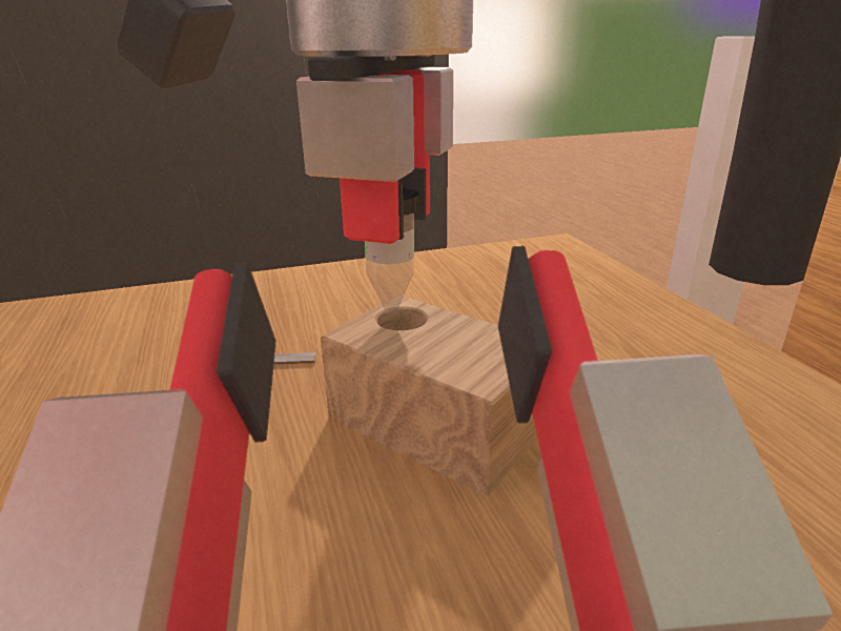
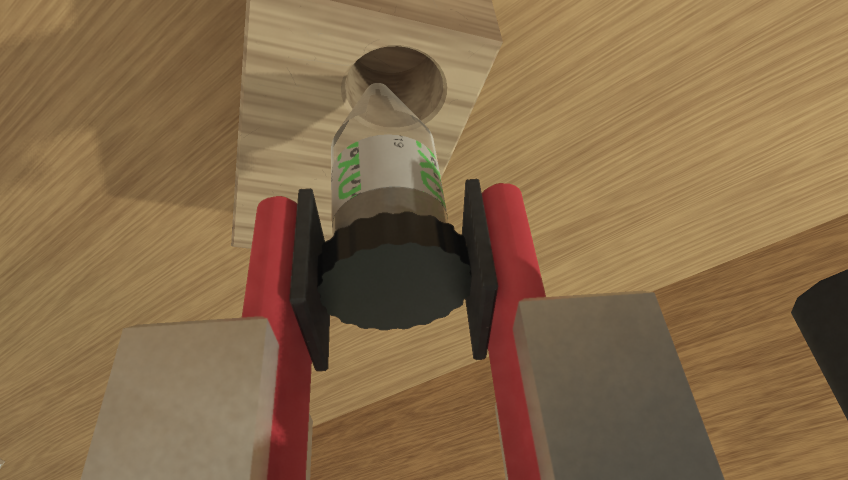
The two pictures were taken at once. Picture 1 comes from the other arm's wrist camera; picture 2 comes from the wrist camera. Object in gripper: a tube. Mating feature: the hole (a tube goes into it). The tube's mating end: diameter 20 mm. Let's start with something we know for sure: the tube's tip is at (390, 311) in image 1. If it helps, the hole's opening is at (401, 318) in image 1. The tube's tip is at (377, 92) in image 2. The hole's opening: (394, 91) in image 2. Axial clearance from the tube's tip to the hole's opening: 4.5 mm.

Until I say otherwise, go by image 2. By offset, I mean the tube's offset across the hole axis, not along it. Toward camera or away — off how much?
3.4 mm toward the camera.
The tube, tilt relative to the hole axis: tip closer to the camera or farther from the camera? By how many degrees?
0.0°
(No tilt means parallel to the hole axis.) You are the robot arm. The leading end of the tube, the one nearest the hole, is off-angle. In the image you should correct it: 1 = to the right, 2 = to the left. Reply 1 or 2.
1
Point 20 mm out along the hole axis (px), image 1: (400, 275)
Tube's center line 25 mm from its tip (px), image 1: (389, 255)
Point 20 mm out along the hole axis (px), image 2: (398, 154)
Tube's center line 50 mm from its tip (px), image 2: (396, 289)
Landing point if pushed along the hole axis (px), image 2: (377, 79)
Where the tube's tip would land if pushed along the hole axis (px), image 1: (391, 320)
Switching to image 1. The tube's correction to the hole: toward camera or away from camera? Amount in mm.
Away from camera, 2.0 mm.
